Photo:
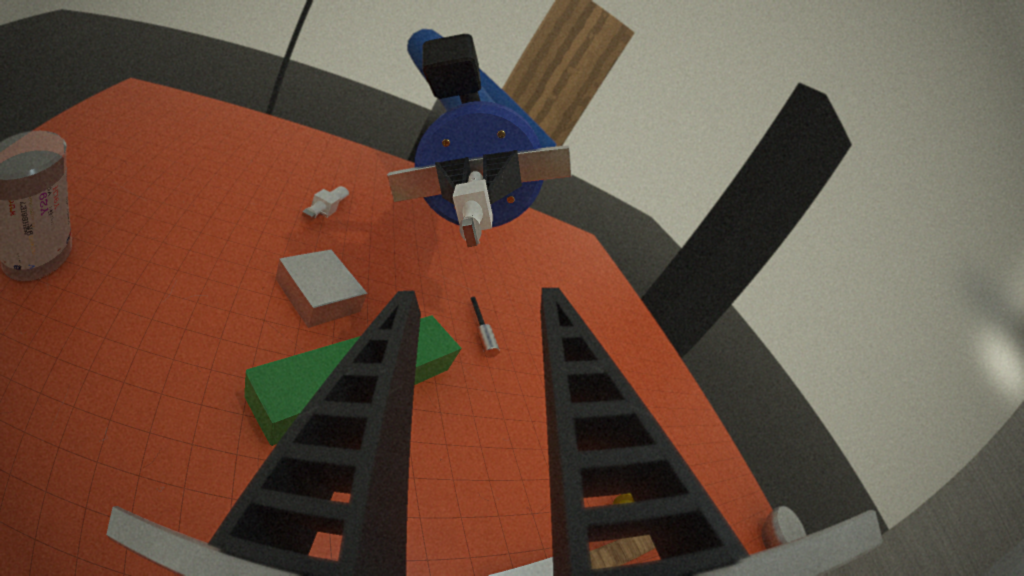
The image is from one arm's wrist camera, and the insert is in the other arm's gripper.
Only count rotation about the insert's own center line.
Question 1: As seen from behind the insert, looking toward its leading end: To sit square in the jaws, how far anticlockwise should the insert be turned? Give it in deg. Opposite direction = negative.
2
